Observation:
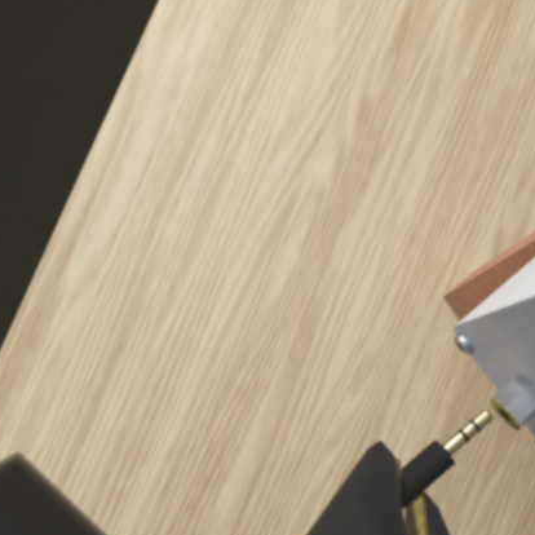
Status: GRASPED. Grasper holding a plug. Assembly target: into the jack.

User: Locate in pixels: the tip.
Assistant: (489,413)
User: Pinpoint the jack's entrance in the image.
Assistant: (504,414)
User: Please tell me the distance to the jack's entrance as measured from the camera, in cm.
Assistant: 13.4 cm
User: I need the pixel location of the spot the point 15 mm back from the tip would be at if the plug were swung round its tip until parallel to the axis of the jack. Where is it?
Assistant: (442,455)
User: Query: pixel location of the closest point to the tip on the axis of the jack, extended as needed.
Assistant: (497,421)
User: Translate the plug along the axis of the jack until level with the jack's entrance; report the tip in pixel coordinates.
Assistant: (496,406)
